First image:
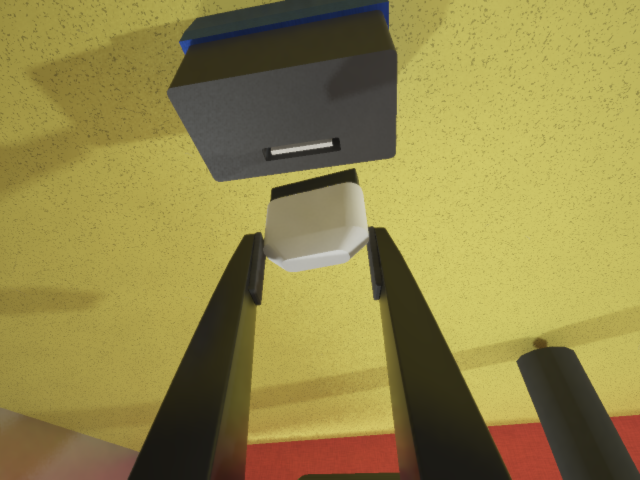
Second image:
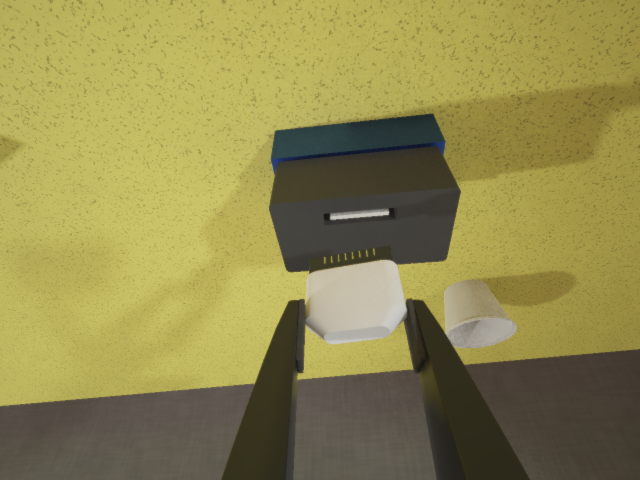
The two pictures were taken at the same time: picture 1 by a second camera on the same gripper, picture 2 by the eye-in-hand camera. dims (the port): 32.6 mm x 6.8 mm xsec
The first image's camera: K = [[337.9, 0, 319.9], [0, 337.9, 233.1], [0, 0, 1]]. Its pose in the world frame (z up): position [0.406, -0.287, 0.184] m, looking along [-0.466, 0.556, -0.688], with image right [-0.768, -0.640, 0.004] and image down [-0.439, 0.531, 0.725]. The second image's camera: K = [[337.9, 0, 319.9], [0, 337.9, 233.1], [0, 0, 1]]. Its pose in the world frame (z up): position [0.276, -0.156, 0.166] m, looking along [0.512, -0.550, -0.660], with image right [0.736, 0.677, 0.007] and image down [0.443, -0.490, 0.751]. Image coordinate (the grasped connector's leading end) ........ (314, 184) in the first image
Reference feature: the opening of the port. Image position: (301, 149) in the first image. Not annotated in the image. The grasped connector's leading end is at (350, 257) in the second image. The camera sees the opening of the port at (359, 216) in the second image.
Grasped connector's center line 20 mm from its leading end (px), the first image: (314, 225)
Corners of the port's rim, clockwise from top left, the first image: (261, 148), (339, 137), (341, 150), (265, 161)
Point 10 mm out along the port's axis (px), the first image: (301, 165)
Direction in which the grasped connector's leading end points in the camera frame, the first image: [-0.02, -0.79, 0.62]
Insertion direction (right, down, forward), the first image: [-0.02, -0.79, 0.62]
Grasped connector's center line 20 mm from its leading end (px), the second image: (353, 299)
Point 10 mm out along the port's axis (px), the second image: (361, 232)
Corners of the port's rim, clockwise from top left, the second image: (322, 214), (397, 207), (396, 219), (323, 225)
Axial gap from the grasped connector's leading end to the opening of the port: 22.8 mm
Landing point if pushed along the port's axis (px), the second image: (347, 219)
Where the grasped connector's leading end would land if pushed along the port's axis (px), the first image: (314, 145)

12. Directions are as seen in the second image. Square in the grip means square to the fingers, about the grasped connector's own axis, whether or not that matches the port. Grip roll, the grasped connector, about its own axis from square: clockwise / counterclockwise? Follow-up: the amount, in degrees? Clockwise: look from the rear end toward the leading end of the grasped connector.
14 deg counterclockwise

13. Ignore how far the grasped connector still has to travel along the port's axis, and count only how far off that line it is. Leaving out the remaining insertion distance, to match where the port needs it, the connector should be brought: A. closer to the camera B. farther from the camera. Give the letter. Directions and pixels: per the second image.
A

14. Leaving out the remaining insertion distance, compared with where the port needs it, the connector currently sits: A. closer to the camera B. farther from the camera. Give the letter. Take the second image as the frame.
B

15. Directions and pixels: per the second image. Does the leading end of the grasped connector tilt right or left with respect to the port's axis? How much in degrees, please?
0 deg

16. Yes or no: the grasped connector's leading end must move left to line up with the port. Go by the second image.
No

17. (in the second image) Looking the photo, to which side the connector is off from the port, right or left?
Left

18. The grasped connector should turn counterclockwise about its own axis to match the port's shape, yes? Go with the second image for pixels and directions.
No

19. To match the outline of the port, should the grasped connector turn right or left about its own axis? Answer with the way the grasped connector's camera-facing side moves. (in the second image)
Right
